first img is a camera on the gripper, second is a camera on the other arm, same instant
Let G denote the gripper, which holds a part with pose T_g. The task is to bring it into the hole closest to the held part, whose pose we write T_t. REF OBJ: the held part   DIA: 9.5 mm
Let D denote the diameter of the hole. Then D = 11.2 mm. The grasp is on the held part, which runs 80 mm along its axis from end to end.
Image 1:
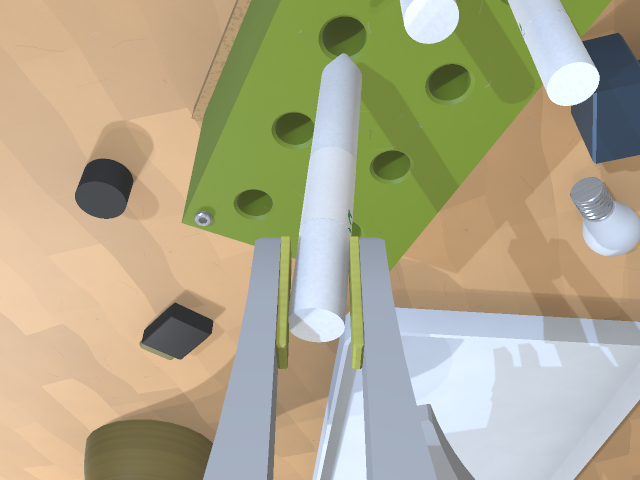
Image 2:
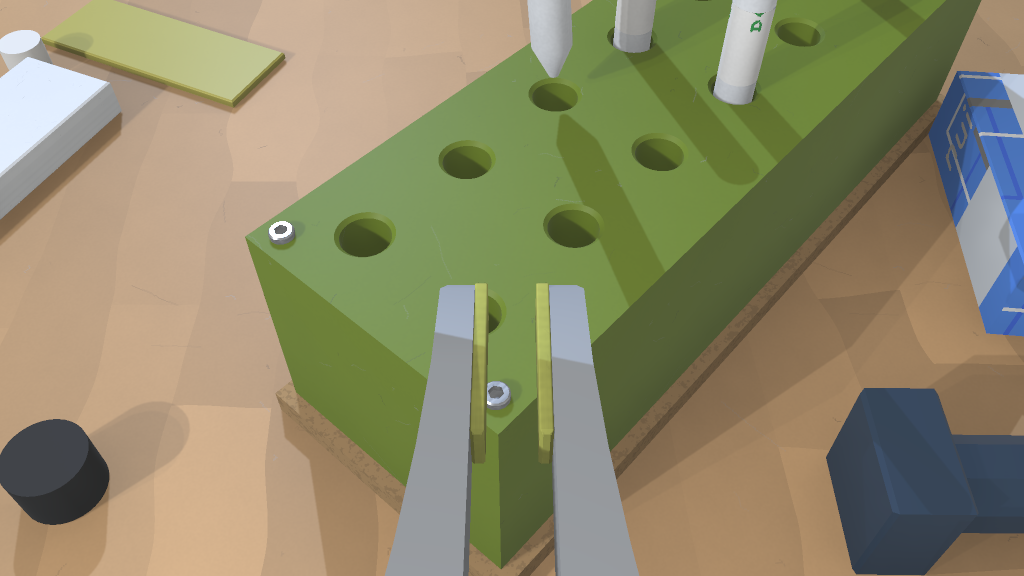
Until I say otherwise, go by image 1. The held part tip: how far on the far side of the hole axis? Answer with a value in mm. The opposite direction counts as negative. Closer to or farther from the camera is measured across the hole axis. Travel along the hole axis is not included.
1.3
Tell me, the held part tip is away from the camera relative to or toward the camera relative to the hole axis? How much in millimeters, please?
Away, 1.3 mm
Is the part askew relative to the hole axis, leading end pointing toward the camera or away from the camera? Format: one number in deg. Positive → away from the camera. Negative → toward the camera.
-1
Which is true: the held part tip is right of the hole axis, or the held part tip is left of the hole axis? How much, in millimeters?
Left, 0.4 mm
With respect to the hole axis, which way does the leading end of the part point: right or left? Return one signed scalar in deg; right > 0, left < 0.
5
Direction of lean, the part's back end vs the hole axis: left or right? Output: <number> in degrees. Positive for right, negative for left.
-5
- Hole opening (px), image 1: (344, 39)
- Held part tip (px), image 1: (343, 57)
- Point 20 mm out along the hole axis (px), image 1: (346, 83)
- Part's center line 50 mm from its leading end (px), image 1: (329, 199)
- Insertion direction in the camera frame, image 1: [0.00, -0.72, 0.70]
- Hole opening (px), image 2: (555, 94)
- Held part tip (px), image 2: (553, 74)
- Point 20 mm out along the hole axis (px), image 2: (558, 22)
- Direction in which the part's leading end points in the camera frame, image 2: [0.09, 0.64, 0.77]
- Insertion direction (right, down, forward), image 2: [0.00, 0.64, 0.77]
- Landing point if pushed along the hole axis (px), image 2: (552, 97)
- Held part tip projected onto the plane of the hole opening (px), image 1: (343, 43)
